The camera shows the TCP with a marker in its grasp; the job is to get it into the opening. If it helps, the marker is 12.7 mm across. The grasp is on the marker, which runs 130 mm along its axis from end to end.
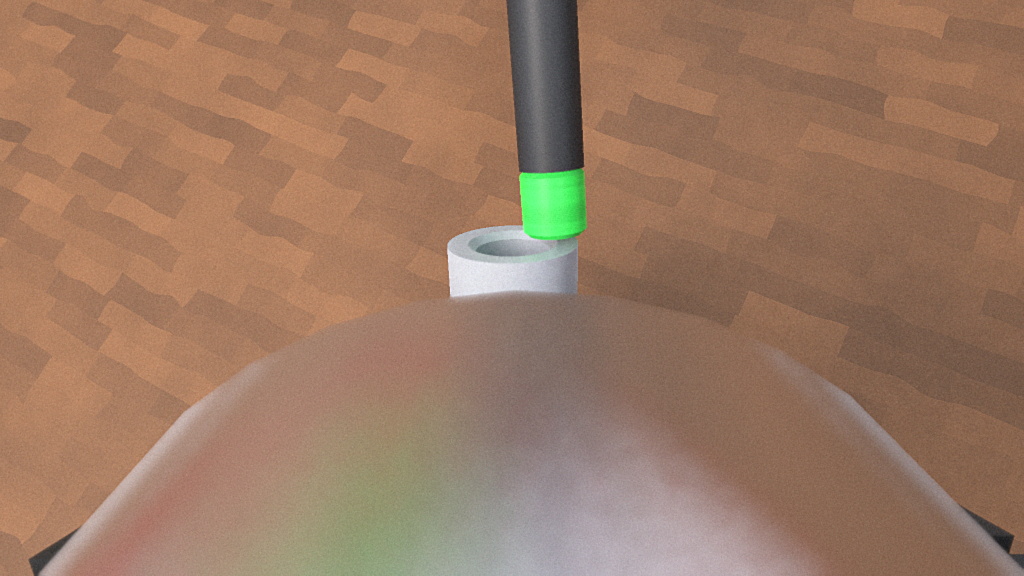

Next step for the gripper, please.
Tilt the marker's tail end 3.2 degrees right and 3.0 degrees closer to the camera, pivoting on its leading end. Shift the marker 8.6 mm left and 0.9 mm closer to the camera. Then slide it straight in.
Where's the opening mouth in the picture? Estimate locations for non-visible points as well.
[512, 242]
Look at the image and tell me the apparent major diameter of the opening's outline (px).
74 px
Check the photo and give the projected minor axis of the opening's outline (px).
22 px
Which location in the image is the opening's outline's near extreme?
[511, 254]
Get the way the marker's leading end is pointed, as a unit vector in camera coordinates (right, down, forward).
[0.08, 0.95, 0.31]
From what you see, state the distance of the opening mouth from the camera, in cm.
12.9 cm
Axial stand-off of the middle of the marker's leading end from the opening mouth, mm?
1.5 mm
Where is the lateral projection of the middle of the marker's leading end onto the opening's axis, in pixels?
[512, 235]
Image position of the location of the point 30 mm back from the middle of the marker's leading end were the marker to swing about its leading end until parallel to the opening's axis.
[555, 76]
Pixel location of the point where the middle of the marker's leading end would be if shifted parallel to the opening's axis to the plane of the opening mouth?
[555, 240]
